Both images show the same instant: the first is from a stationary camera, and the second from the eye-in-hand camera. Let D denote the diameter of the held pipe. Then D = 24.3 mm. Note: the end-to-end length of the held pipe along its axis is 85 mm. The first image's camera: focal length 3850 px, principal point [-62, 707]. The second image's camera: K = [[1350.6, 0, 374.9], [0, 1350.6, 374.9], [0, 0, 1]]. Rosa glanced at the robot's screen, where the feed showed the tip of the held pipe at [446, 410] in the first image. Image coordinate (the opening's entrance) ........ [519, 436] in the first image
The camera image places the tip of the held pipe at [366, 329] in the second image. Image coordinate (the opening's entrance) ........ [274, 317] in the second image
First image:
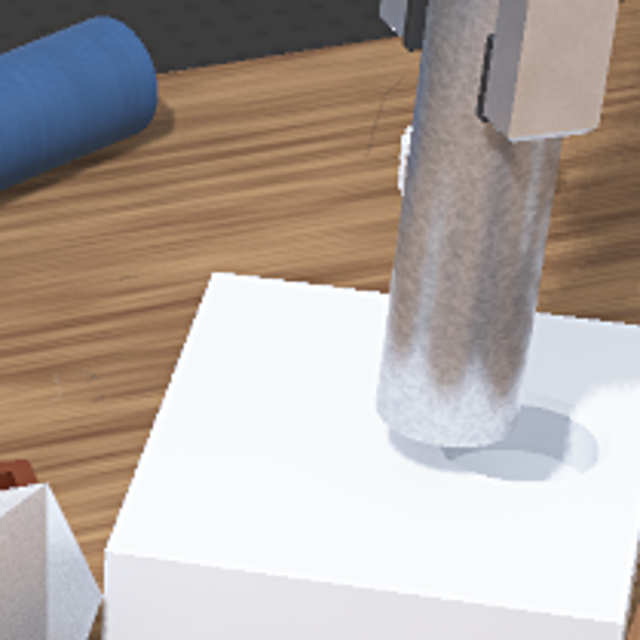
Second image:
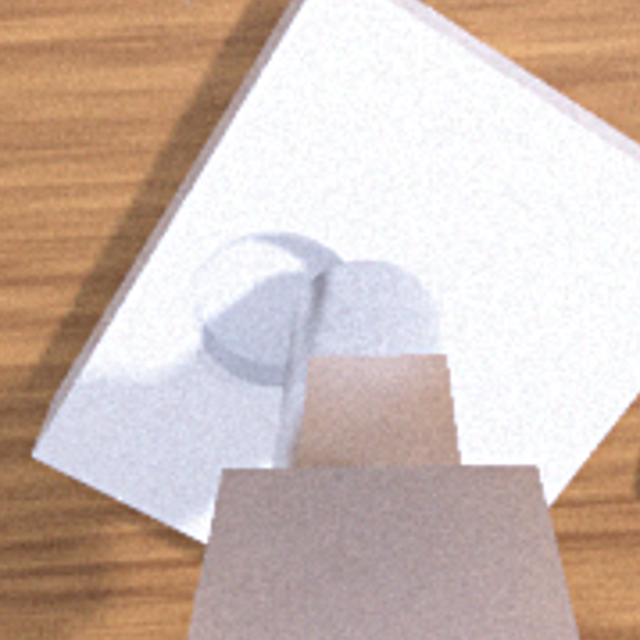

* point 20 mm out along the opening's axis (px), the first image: [531, 333]
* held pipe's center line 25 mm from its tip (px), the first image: [465, 279]
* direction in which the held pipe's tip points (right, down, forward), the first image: [-0.05, 0.82, 0.56]
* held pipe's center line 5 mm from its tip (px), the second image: [366, 341]
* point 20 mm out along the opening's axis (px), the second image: [271, 367]
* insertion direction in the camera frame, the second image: [-0.04, -0.43, 0.90]
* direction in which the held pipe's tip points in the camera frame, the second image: [0.00, -0.42, 0.91]
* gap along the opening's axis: 8.3 mm
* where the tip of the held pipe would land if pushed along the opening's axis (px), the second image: [364, 309]
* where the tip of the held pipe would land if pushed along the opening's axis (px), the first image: [442, 453]

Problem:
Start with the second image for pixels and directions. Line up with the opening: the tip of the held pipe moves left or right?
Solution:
left

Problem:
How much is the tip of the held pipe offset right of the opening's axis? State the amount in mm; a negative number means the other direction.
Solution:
+15.1

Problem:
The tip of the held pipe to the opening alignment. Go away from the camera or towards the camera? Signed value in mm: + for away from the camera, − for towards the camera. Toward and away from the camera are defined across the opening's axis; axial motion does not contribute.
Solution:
+1.3

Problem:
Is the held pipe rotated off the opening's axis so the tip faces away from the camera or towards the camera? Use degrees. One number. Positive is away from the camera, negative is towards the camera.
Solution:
+1

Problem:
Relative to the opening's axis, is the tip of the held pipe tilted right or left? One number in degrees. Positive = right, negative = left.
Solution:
+2
